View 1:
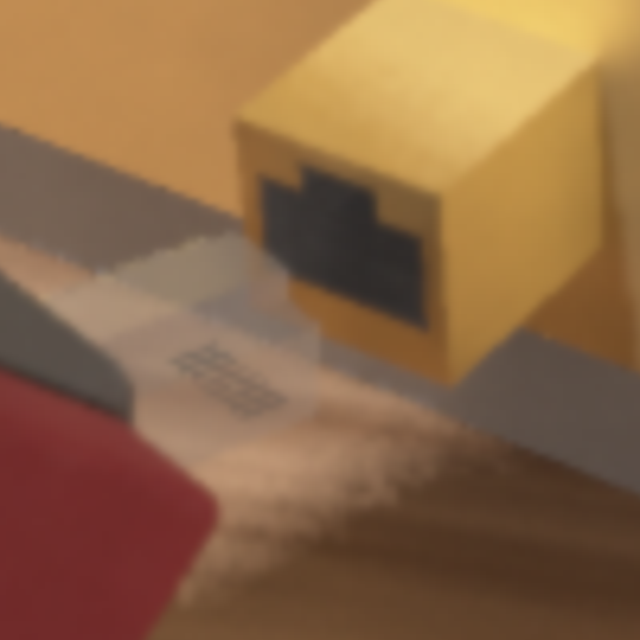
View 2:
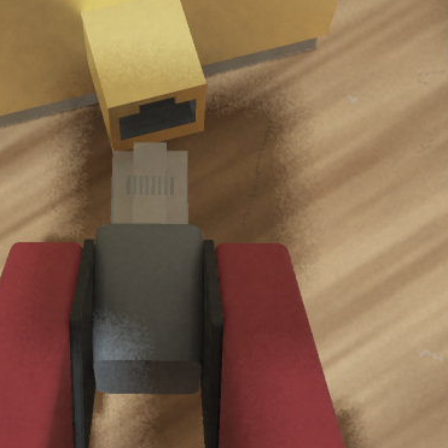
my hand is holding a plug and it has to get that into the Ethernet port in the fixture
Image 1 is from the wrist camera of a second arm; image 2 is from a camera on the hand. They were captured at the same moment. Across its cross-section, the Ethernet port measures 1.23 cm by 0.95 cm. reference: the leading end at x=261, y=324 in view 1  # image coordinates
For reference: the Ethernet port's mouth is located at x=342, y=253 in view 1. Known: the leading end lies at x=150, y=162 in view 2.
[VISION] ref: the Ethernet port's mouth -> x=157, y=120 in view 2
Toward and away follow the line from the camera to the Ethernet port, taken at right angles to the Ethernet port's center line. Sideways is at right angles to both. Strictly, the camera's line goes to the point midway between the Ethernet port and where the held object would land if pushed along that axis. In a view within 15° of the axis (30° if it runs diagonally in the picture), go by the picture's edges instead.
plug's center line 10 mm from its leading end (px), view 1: x=127, y=377
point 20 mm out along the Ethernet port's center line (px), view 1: x=138, y=430
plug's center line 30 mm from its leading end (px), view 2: x=148, y=334
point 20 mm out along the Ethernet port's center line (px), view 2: x=191, y=234
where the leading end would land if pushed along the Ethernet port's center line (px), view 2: x=142, y=133
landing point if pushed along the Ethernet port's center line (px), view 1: x=311, y=280
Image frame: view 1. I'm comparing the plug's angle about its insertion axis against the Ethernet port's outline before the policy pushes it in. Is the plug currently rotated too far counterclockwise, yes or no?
No.
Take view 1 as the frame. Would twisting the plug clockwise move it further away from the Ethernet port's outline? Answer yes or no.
Yes
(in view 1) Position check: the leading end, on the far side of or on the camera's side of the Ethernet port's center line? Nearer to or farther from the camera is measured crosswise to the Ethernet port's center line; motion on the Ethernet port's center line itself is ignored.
far side
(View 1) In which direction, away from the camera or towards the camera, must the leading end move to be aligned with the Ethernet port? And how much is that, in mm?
towards, 4.1 mm
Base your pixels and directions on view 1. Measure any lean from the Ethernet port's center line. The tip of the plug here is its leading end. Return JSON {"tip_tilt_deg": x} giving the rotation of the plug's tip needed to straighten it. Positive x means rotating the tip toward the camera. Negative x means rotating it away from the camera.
{"tip_tilt_deg": -4}
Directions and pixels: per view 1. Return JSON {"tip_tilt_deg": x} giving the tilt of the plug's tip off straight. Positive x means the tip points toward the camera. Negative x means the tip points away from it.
{"tip_tilt_deg": 4}
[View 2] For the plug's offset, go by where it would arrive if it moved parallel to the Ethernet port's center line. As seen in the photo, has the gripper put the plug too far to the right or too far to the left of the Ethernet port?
It has put it too far to the left.
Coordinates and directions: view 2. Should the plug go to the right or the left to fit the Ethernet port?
It should go to the right.
